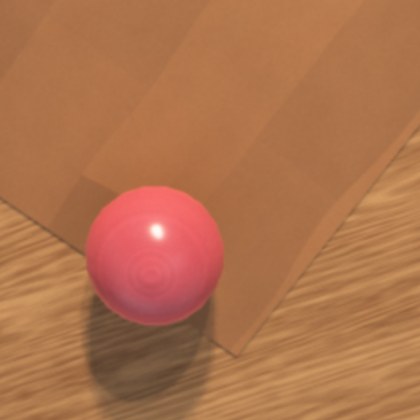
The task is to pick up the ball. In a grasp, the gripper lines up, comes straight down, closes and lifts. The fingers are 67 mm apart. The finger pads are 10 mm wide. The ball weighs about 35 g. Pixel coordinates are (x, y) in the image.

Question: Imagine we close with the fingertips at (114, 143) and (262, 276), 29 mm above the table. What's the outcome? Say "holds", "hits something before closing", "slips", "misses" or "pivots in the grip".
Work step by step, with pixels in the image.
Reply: Way in: clear.
The fingers overlap it by 12 mm from their tips.
They meet a corner or a slope.
That's too steep for friction to hold.
Answer: slips
